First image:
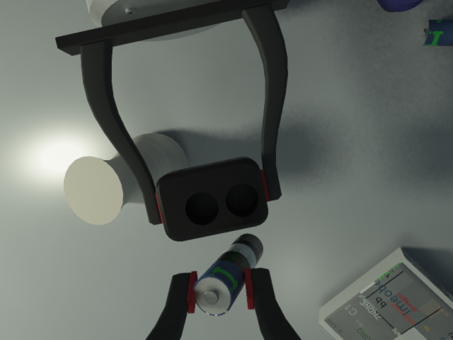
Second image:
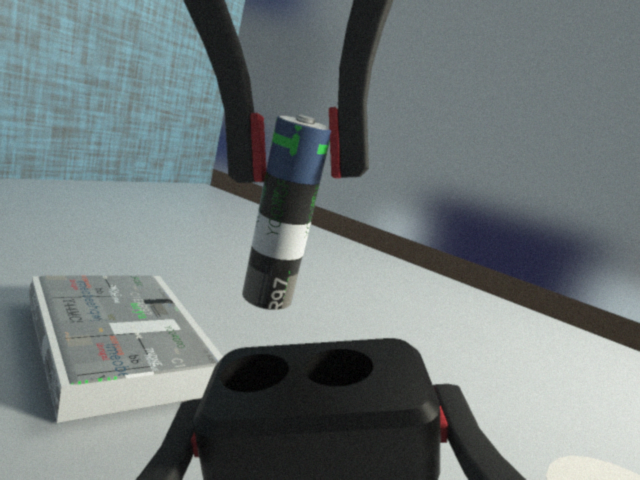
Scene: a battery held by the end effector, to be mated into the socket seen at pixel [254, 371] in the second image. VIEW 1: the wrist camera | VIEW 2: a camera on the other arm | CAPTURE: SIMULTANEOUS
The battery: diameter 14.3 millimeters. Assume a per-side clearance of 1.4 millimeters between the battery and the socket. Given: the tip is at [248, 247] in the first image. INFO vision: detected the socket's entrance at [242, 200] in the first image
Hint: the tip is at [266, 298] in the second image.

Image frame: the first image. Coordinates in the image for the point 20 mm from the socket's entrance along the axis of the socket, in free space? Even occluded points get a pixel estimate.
[244, 208]
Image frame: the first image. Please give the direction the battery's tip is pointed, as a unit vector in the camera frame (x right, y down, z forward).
[0.31, -0.10, 0.95]
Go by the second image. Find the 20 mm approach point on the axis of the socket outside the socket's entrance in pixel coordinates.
[245, 297]
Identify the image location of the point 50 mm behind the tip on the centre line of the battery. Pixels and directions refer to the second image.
[305, 122]
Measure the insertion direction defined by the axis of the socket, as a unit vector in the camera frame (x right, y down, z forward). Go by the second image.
[0.07, 0.96, 0.28]
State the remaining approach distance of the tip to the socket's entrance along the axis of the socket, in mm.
10.4 mm
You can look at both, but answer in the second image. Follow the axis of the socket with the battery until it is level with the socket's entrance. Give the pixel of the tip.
[270, 331]
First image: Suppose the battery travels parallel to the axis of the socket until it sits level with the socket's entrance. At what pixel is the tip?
[247, 241]
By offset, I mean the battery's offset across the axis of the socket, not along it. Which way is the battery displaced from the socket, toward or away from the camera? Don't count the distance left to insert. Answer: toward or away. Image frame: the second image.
away
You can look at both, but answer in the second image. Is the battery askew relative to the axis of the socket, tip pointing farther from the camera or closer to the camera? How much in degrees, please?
farther, 6°
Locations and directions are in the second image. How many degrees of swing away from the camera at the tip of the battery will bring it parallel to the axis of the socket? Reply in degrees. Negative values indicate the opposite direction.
-6
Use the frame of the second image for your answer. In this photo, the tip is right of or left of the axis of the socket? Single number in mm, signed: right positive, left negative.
5.5
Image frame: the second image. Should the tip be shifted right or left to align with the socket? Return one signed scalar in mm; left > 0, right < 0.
5.5
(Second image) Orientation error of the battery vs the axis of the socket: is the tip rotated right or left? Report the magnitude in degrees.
left, 17°
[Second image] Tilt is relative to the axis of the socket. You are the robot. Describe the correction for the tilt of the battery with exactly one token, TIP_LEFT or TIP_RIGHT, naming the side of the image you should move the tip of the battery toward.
TIP_RIGHT
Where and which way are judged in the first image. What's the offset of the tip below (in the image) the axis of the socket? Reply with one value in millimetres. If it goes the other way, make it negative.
21.0
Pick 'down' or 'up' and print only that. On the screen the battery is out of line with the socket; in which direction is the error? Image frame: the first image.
down
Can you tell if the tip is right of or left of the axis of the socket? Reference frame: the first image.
right
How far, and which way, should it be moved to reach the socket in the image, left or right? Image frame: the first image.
2.7 mm left
